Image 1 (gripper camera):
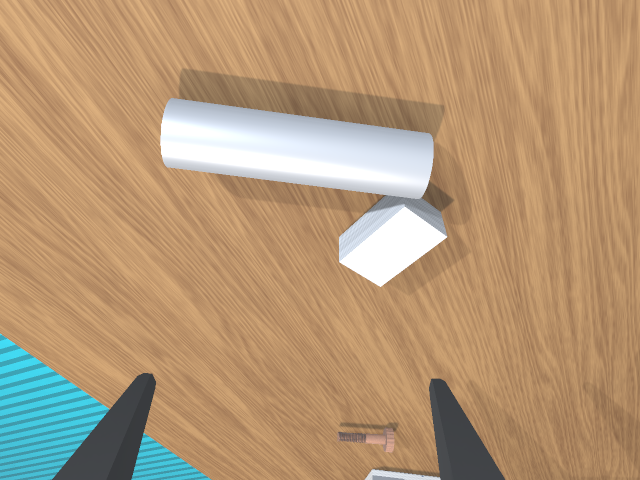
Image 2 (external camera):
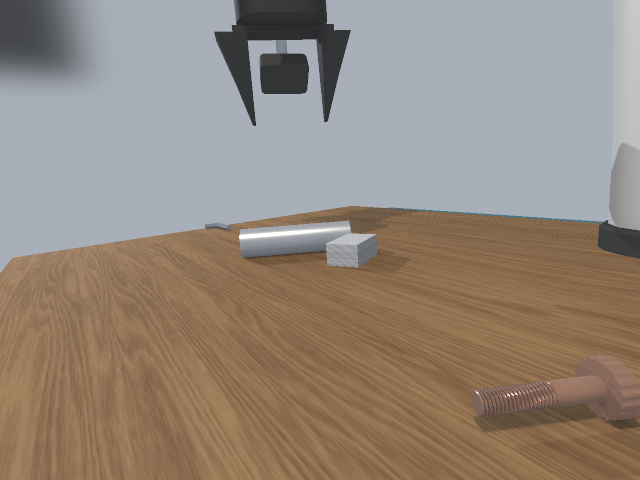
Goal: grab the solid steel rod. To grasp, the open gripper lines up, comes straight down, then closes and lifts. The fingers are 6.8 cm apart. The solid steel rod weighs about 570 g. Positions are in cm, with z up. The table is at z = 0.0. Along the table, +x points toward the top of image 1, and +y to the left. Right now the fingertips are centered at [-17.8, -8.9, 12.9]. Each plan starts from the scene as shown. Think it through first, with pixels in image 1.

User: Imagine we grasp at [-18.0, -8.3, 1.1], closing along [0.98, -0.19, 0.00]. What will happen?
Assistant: Open fingertips: [286, 202] and [311, 66]
Their height above the table: 1.1 cm
Way in: clear.
The fingers overlap it by 1.8 cm from their tips.
Width at the pads: 2.8 cm
Once gripped, the pads press on it head-on.
Weight: about 570 g
Center of mass: [299, 150], 0.1 cm horizontally from the middle of where it's gripped
The pads can hold that.
Answer: It's held firmly, and lifts cleanly.

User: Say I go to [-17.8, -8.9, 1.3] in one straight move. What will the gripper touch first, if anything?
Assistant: Path of the gripper's tip: [291, 380] to [311, 140]
Height above the table: 12.9 cm to 1.3 cm
After 10.1 cm, a finger hits the solid steel rod at [226, 158].
Answer: The solid steel rod
